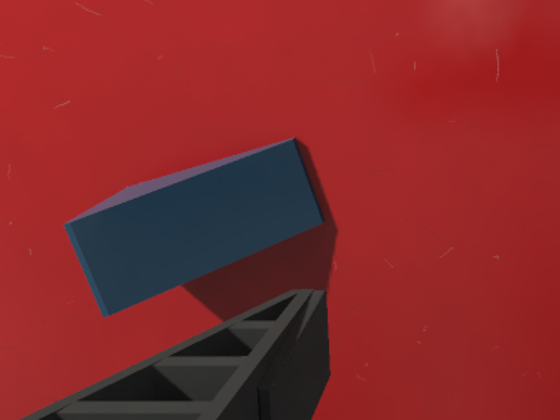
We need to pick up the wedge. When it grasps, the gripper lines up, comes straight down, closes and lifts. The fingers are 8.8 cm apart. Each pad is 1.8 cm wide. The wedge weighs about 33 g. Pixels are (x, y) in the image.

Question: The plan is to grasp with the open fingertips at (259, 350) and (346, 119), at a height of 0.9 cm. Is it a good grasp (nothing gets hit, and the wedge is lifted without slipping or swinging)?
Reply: No
